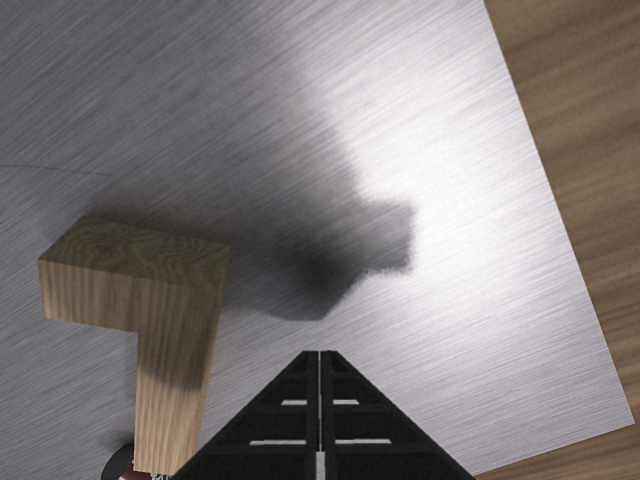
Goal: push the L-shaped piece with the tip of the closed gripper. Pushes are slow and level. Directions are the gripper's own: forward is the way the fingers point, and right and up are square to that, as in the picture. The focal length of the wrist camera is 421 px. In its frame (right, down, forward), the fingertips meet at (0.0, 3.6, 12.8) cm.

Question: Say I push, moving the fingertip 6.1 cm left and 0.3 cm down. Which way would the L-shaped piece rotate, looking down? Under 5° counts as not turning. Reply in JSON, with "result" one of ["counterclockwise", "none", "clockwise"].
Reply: {"result": "clockwise"}

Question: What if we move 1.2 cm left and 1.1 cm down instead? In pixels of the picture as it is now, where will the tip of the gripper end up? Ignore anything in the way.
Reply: (282, 383)

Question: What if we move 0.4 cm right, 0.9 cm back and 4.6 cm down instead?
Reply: (333, 474)
